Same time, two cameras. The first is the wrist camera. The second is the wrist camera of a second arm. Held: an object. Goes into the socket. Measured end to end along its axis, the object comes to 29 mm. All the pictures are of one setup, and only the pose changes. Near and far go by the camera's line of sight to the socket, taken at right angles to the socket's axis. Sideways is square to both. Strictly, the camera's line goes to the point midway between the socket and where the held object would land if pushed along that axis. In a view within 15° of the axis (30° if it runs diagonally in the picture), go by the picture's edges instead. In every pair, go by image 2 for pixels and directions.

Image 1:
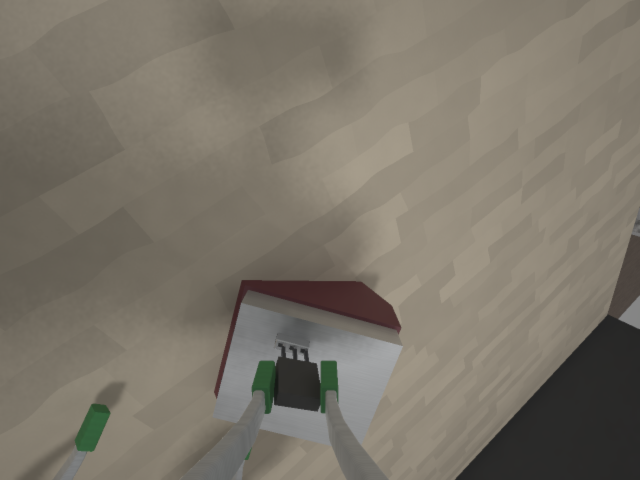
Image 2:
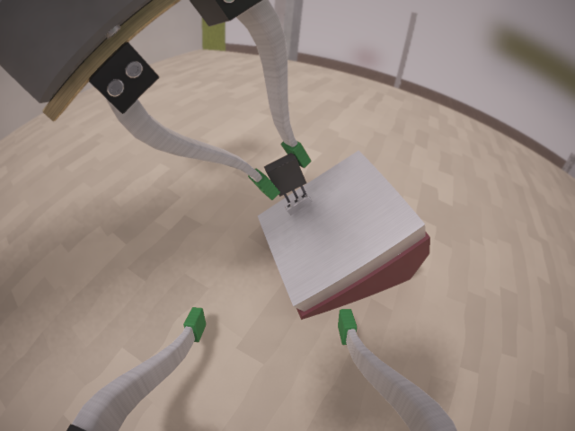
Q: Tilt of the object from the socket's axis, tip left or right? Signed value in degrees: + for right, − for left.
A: -8
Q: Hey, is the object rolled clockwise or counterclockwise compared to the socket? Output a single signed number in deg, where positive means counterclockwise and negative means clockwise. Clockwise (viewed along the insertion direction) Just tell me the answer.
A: -1
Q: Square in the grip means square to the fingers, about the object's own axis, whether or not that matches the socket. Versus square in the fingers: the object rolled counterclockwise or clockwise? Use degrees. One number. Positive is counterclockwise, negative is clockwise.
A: -19
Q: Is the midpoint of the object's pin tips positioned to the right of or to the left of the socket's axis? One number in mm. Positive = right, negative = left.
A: 1.4
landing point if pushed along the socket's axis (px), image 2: [297, 198]
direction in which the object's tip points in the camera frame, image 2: [0.32, 0.56, 0.77]

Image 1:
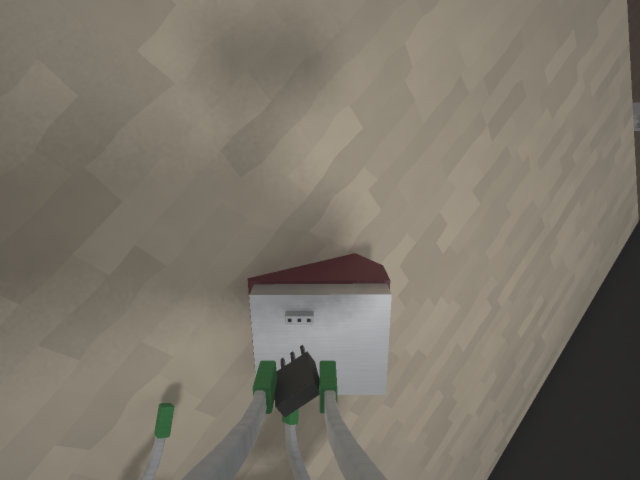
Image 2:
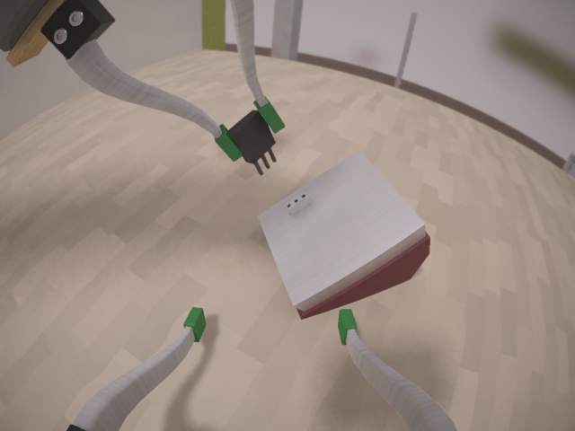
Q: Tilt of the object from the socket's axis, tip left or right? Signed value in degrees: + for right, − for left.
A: -10
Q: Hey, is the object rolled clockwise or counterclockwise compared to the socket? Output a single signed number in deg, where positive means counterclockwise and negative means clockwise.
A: 31
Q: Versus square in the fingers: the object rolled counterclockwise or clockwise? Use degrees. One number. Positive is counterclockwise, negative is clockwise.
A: 31
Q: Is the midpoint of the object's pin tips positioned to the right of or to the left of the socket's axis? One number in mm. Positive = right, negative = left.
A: -0.6
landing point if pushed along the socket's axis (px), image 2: [293, 199]
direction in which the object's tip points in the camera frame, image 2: [0.31, 0.61, 0.73]
